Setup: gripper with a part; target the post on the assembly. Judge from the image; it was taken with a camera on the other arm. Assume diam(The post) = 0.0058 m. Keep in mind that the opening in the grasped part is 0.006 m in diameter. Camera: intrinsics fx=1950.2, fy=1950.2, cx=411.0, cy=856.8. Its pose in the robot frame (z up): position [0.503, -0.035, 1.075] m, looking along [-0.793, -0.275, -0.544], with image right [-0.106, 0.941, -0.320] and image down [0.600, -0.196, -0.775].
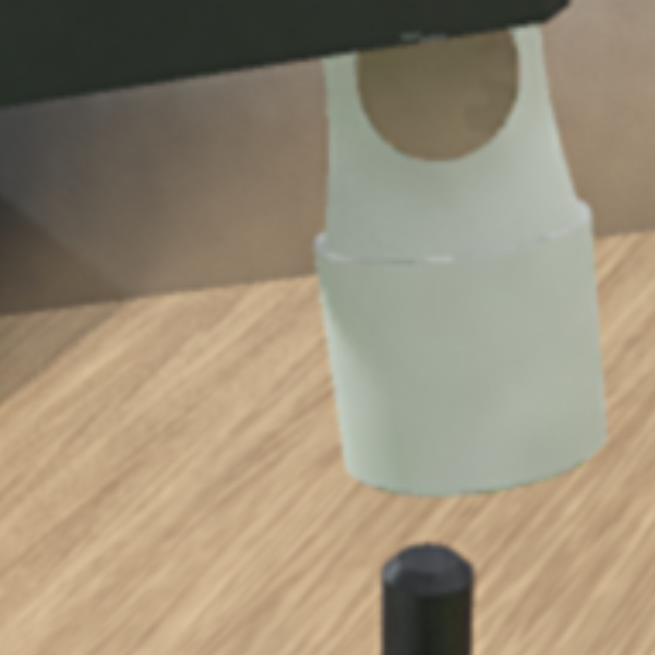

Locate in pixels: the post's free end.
(428, 557)

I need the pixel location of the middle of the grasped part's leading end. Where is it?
(475, 451)

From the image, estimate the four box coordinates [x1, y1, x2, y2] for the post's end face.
[397, 542, 459, 572]

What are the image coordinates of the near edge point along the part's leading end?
(473, 496)

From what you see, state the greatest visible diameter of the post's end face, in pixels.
62 px

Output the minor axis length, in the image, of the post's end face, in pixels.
30 px

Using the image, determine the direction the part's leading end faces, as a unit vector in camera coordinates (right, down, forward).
[0.12, 0.86, 0.50]

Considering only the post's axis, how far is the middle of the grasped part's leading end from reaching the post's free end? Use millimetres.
8 mm

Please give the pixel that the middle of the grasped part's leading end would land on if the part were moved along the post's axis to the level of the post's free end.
(471, 575)

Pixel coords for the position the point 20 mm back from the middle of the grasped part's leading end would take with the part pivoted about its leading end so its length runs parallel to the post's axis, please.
(488, 93)

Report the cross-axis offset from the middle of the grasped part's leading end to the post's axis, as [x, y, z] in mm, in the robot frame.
[-1.9, -2.6, 0.9]

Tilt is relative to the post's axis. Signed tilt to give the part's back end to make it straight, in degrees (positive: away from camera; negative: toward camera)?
-6.8°

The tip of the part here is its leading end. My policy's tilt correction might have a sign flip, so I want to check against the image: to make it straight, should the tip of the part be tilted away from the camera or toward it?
The tip should be tilted away from the camera.

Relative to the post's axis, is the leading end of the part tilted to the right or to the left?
Right

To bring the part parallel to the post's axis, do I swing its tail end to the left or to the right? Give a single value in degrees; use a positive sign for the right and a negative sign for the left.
7.8

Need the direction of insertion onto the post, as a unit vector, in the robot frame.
[0.00, -0.33, -0.94]

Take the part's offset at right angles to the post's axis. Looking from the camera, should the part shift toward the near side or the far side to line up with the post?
Far side

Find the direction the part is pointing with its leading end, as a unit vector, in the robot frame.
[0.11, -0.19, -0.98]

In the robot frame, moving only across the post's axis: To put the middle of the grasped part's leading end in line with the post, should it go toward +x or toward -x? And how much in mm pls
-x, 2 mm

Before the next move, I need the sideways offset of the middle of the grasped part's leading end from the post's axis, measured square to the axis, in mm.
3 mm
